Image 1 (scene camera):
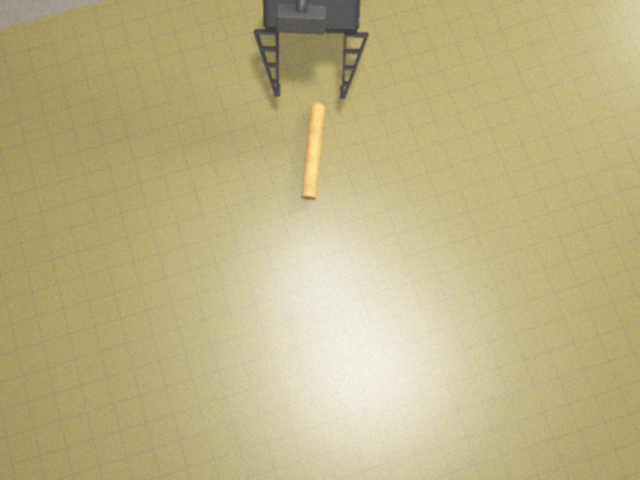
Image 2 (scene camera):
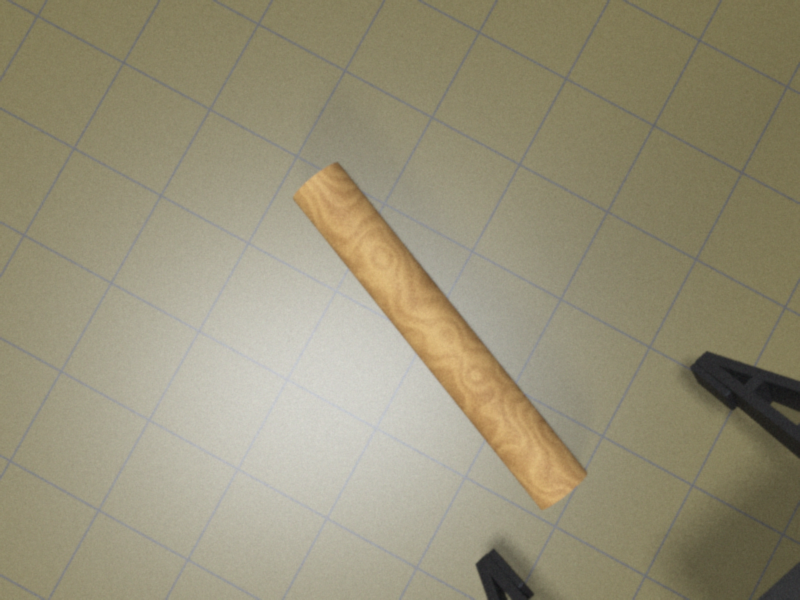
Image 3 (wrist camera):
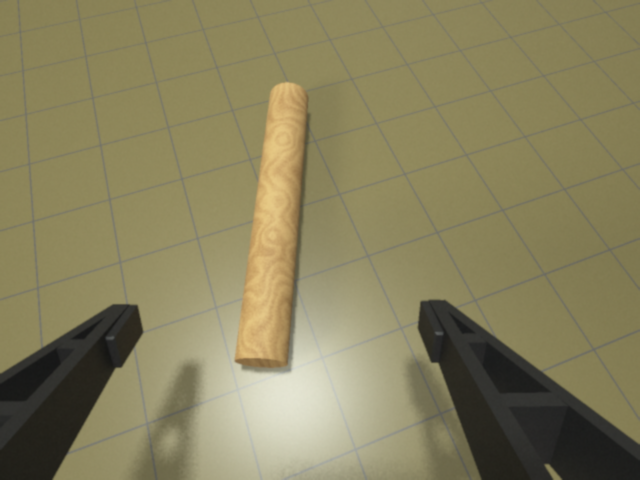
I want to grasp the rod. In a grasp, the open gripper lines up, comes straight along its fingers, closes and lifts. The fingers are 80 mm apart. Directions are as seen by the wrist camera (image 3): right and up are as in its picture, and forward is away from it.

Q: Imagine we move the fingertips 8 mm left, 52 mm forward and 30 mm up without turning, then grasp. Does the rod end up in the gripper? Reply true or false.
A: false

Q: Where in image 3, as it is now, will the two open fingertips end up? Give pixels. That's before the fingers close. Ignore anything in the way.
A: (177, 221) and (370, 219)
